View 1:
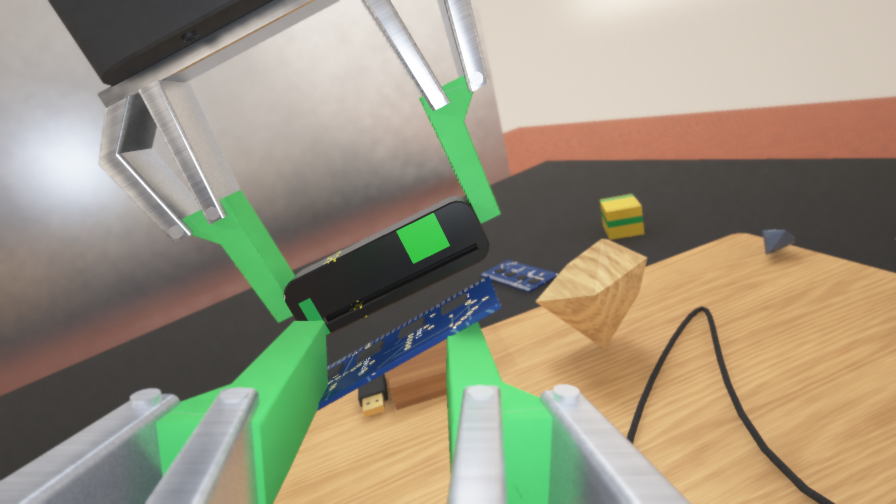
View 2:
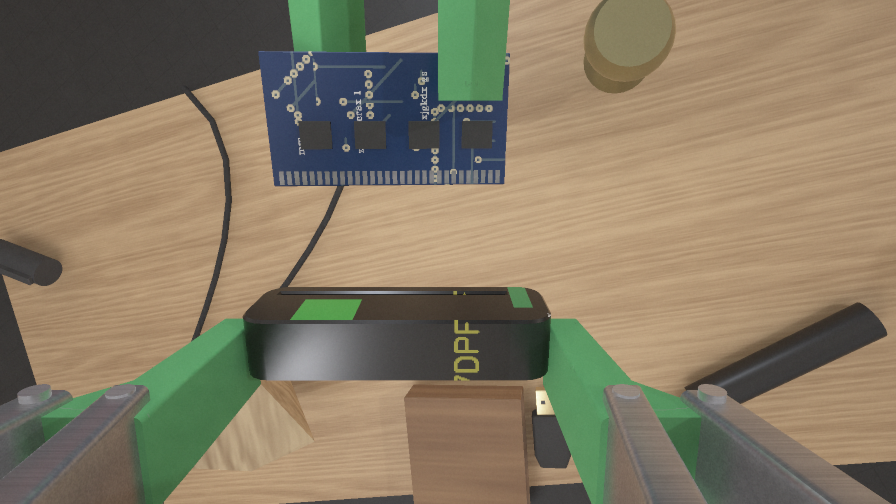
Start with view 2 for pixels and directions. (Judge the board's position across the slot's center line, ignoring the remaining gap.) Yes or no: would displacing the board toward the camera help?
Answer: Yes

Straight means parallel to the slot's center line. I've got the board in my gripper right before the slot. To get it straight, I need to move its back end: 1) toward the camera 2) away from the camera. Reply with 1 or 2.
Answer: 2

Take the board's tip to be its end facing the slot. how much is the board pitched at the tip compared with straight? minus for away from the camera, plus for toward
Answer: -5°

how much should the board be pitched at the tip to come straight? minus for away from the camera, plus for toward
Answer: +5°
